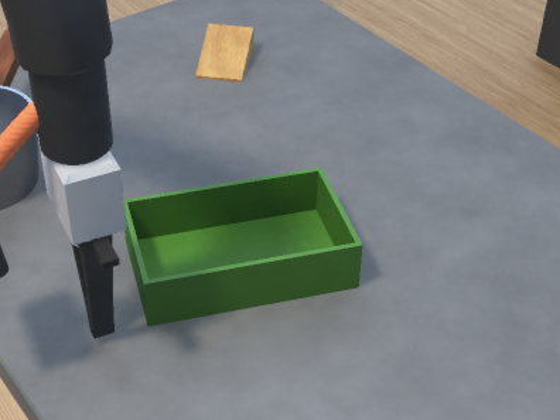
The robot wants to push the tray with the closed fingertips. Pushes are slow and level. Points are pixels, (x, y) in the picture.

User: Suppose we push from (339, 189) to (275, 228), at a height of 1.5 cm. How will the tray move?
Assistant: It slides along with almost no turn.
